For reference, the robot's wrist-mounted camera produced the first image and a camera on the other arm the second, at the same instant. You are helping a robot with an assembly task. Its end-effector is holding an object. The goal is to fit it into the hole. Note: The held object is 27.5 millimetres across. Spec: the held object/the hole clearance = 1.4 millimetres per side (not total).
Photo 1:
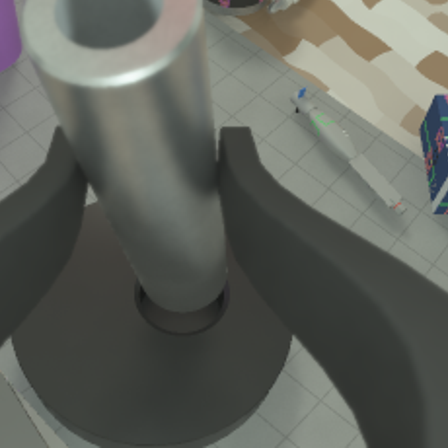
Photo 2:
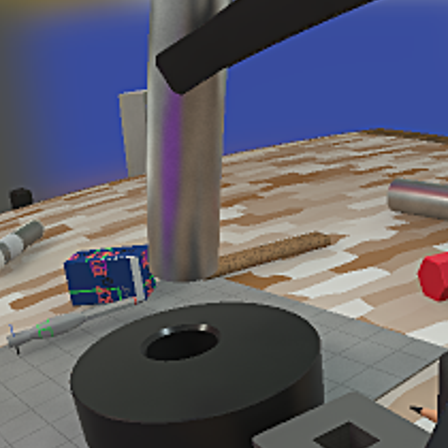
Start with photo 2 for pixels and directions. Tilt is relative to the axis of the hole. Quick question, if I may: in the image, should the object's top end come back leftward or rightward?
It should come back 7° leftward.
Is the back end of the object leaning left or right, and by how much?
Right, 7°
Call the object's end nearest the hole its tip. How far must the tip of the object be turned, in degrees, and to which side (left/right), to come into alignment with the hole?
7 degrees, right
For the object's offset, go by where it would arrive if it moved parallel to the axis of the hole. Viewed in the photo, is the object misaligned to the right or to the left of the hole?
Right
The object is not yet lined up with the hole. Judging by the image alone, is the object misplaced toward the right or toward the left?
Toward the right
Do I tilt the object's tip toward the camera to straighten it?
Yes.
